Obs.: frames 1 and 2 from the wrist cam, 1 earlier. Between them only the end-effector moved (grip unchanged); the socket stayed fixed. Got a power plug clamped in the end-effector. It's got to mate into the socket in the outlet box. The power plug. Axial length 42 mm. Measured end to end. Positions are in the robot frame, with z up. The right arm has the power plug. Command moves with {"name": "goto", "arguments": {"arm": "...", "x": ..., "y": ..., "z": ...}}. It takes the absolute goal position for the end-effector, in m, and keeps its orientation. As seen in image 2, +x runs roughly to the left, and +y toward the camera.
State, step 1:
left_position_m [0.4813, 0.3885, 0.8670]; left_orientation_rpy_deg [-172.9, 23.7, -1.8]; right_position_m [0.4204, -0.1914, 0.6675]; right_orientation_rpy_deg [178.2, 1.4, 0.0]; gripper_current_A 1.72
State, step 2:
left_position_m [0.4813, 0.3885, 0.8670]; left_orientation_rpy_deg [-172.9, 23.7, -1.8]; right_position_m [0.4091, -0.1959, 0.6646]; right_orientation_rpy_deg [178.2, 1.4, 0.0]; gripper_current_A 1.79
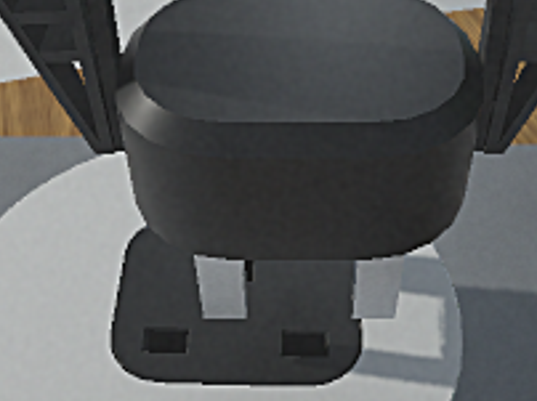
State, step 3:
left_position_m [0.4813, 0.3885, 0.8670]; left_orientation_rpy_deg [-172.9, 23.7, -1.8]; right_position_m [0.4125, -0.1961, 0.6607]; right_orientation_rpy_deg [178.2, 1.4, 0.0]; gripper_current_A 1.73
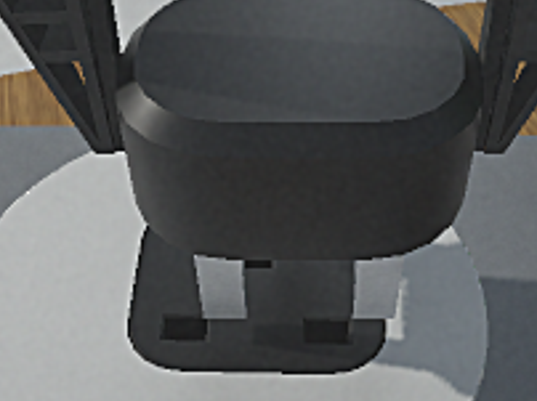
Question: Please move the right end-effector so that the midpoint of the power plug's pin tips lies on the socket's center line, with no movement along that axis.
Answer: {"name": "goto", "arguments": {"arm": "right", "x": 0.4190, "y": -0.1958, "z": 0.6607}}
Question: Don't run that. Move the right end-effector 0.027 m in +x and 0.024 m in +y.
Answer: {"name": "goto", "arguments": {"arm": "right", "x": 0.4395, "y": -0.1721, "z": 0.6607}}
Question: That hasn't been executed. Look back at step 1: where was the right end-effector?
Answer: [0.4204, -0.1914, 0.6675]
